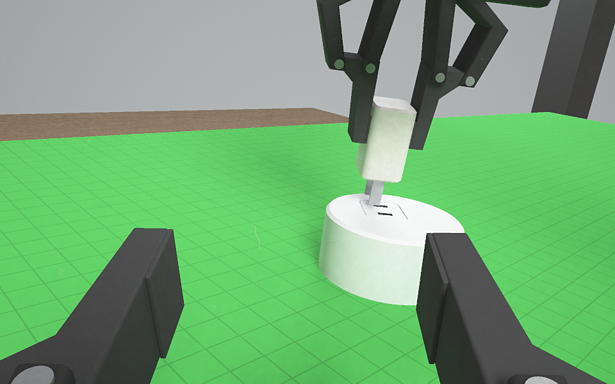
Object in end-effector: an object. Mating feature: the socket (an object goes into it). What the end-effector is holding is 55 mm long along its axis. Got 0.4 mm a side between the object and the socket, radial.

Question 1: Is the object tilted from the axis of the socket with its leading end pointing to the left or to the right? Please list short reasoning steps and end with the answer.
Leading end at [371, 199]
50 mm back along its center line: [390, 112]
If it were straight, that would be at [386, 110]
The difference has a component of 4.0 px to the right
At about 1.94 px/mm, that's 4.0 / 1.94 = 2.1 mm
Its top leans asin(2.1 / 50) = 2° that way, so its leading end points to the left
Answer: Left

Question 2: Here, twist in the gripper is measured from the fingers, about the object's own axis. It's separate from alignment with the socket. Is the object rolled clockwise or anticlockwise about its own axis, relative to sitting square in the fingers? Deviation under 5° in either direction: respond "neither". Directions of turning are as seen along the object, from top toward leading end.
neither

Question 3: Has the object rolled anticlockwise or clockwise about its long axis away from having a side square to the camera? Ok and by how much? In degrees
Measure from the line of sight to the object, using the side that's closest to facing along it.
Anticlockwise, 15°

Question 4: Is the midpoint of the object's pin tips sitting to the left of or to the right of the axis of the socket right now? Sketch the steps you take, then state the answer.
Leading end at [371, 199], socket at [382, 209]
Gap along the axis ≈ 2.1 mm
Pushed straight in, it lands at [371, 203]
Its miss has a component of 12.6 px to the left
Scale that way ≈ 1.84 px/mm
Offset = 12.6 / 1.84 = 6.8 mm
Answer: Left

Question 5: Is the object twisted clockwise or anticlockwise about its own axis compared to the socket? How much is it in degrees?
Anticlockwise, 1°

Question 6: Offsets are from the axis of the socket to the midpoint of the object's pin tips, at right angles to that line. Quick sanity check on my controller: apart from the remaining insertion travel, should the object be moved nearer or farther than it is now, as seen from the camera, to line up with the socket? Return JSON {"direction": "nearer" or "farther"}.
{"direction": "nearer"}

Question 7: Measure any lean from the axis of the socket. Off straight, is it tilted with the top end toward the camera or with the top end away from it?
Top toward

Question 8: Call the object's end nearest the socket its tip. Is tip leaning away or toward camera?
away
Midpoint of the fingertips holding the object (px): [384, 140]
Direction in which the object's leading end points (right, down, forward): [-0.14, 0.90, 0.41]
